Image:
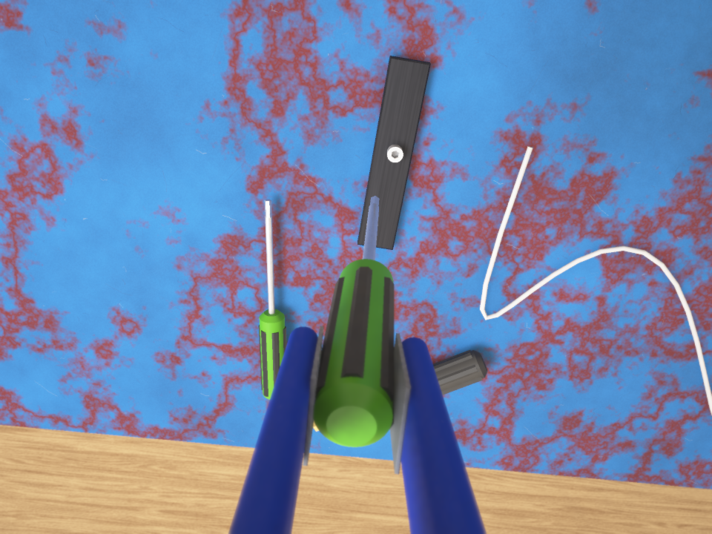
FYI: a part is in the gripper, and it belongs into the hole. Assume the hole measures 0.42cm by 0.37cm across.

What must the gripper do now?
Swing the part's back end 2.4° right, pivoting on its leading end. Twist it 3.3° clockwise, as seen from its back end. Shift the part 11.8 mm right and 2.3 mm down in the image. Then guide it straight in.
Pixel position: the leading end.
x=374, y=200
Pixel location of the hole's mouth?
x=395, y=154
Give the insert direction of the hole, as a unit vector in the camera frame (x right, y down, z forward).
[0.02, -0.42, 0.91]
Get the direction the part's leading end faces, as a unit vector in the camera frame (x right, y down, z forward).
[0.06, -0.42, 0.91]
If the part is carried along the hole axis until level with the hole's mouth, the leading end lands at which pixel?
x=373, y=150
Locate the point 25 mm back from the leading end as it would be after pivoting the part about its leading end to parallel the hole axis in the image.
x=375, y=221
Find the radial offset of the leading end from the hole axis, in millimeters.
12.1
